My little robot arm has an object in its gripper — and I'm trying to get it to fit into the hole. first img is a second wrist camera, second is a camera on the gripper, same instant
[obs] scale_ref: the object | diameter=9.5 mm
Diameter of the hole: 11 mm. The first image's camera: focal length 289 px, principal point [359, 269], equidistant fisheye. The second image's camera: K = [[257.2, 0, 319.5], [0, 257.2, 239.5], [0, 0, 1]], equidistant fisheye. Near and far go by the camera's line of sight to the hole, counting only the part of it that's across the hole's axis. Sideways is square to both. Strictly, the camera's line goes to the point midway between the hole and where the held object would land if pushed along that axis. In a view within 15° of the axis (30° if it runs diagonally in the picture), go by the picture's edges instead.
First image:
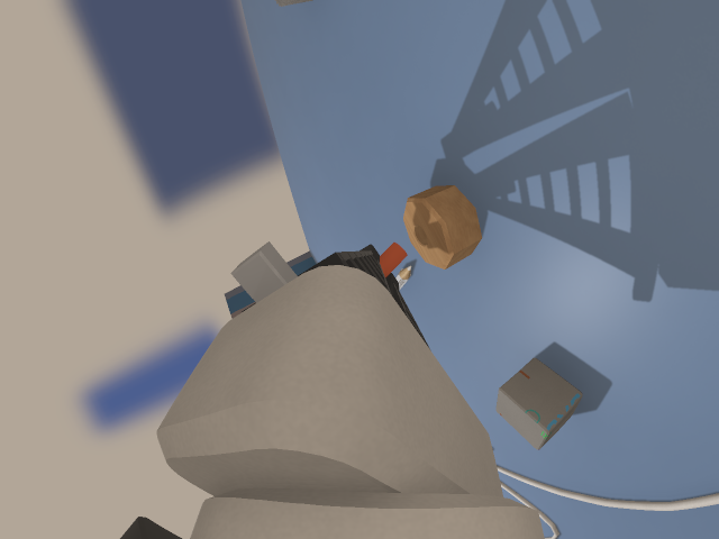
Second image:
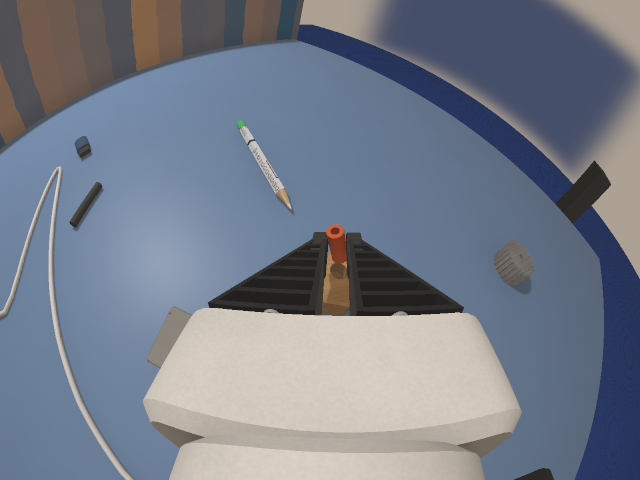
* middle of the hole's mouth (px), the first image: [420, 235]
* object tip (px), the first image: [400, 248]
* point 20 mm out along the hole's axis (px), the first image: [386, 252]
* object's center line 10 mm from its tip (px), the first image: [386, 263]
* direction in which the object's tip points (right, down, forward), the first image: [0.70, -0.71, 0.06]
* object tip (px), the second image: [339, 257]
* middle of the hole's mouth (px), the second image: [339, 270]
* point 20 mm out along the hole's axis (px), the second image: [347, 254]
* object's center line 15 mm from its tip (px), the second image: [337, 241]
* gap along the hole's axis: 11 mm
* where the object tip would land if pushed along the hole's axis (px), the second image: [335, 266]
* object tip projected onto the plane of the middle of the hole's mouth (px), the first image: [418, 239]
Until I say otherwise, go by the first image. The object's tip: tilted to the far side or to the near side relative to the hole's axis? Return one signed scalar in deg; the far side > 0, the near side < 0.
-9
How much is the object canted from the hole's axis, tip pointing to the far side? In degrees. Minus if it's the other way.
-9
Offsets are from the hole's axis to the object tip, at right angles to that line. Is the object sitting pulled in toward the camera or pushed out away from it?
Pushed out away from the camera, 3 mm.
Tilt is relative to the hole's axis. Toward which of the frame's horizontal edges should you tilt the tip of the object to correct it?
Toward the bottom edge
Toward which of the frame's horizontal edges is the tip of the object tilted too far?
Toward the top edge
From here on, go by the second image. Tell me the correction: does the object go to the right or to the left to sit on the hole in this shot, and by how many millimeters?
To the right, 3 millimeters
